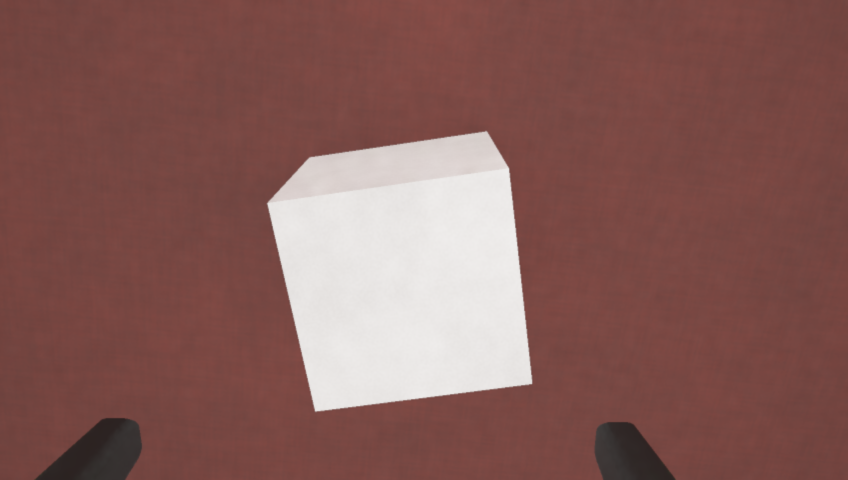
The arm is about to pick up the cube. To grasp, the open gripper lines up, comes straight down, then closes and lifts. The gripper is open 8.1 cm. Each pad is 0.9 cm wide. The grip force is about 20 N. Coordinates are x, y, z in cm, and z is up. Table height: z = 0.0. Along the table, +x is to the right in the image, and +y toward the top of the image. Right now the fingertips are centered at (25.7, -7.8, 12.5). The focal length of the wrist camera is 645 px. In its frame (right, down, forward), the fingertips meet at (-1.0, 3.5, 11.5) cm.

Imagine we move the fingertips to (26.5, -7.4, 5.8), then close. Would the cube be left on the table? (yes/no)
no

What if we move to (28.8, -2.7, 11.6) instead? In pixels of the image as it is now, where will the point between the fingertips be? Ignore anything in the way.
(548, 146)

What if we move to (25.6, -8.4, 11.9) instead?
(363, 449)

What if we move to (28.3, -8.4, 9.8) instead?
(495, 392)

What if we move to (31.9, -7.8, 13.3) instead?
(733, 465)

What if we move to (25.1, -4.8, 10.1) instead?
(341, 241)
